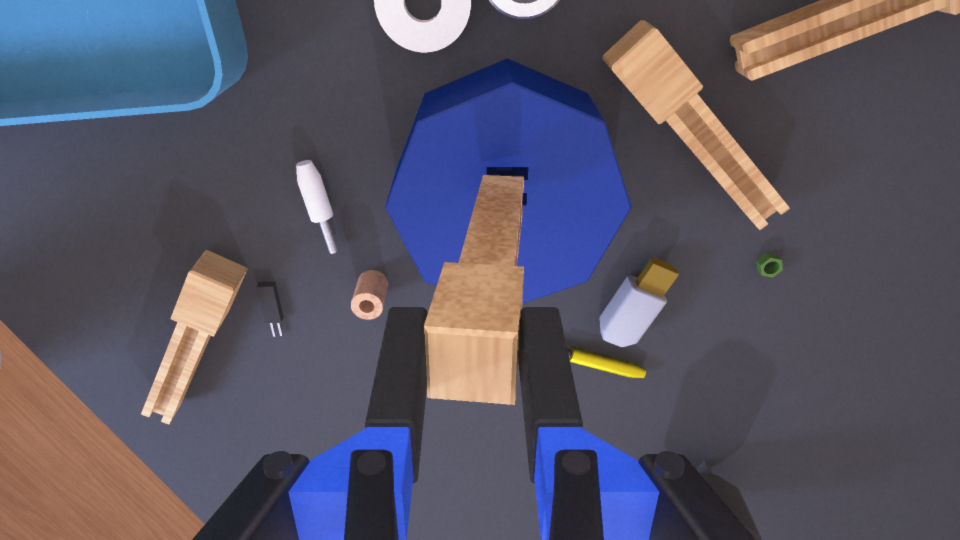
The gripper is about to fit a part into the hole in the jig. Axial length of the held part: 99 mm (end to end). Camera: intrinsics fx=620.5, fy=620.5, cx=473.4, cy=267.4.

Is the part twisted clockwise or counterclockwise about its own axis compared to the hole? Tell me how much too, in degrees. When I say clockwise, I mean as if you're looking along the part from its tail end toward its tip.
0 deg
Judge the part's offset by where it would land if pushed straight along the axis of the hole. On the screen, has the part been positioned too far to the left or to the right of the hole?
It has been positioned too far to the left.
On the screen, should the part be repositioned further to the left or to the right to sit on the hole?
It should be repositioned further to the right.
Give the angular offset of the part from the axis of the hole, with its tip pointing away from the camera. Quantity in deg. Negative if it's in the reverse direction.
1
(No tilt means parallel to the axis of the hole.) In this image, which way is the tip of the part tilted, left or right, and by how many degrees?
Right, 6 degrees
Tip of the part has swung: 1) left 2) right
2
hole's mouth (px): [506, 186]
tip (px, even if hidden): [503, 194]
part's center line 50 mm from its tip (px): [490, 262]
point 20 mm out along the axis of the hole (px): [509, 209]
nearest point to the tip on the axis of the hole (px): [507, 195]
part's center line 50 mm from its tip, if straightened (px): [510, 264]
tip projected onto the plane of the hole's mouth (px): [502, 184]
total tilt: 7 deg
